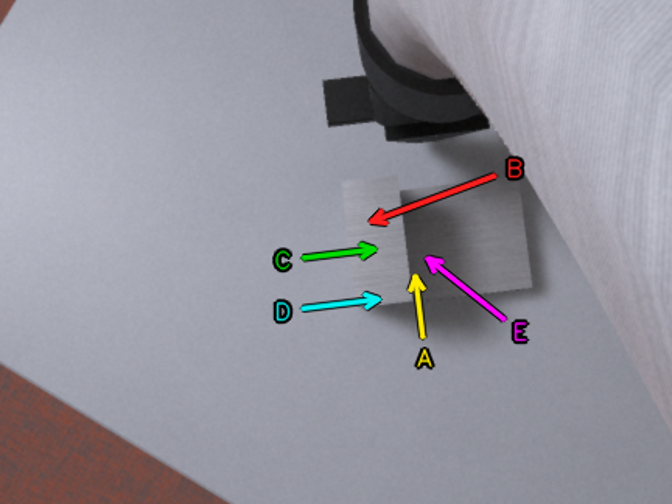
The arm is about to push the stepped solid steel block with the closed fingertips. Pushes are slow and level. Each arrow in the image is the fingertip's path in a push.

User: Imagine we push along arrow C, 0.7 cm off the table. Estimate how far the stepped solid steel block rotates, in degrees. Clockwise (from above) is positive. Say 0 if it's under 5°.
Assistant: 0
